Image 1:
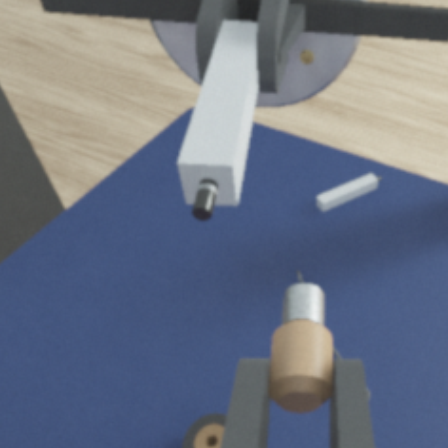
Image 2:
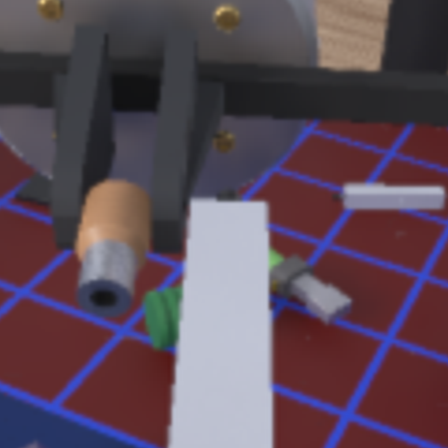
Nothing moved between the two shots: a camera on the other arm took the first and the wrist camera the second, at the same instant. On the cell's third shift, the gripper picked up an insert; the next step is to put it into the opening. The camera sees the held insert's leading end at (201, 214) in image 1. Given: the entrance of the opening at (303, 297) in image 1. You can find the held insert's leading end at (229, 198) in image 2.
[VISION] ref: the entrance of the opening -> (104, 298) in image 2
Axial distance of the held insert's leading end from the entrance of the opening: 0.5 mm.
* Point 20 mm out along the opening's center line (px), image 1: (305, 233)
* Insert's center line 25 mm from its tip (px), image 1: (221, 132)
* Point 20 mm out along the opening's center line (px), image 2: (86, 401)
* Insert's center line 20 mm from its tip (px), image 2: (226, 290)
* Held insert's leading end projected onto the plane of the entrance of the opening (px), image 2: (229, 196)
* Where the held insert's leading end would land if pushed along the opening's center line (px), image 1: (201, 216)
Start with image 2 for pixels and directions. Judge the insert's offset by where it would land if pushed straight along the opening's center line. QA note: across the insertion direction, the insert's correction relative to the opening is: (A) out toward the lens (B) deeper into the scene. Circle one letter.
B
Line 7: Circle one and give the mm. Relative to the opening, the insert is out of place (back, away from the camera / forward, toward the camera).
Forward, toward the camera, 22.9 mm
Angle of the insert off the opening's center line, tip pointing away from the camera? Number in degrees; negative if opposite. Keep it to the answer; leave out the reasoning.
5
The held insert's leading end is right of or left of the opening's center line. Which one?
Right
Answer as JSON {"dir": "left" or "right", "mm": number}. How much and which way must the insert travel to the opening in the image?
{"dir": "left", "mm": 16.4}
